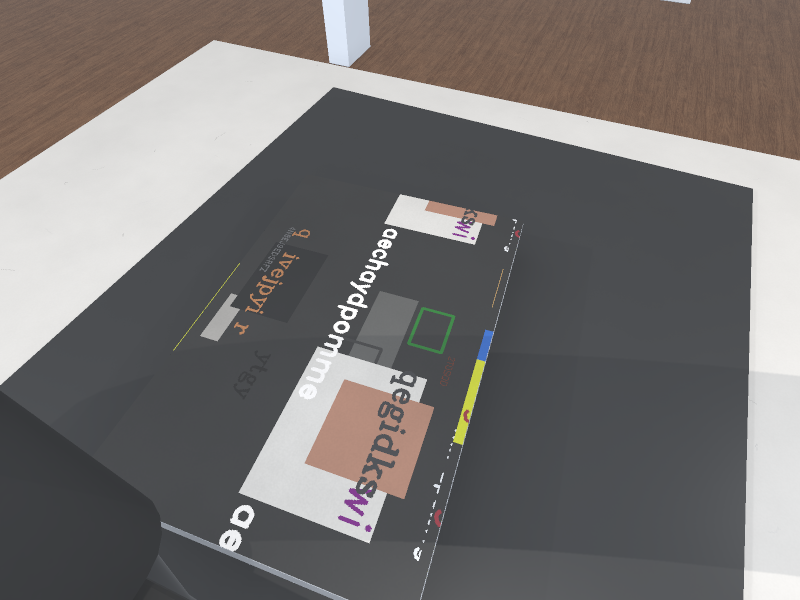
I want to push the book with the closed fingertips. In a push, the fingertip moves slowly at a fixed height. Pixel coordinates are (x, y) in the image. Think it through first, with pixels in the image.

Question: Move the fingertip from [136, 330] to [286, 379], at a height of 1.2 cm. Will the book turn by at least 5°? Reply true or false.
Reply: Center of mass: [345, 339]
Looking along the push, its line passes 2.8 cm right of the center of mass.
Pushing on the right turns it counterclockwise.
Answer: true
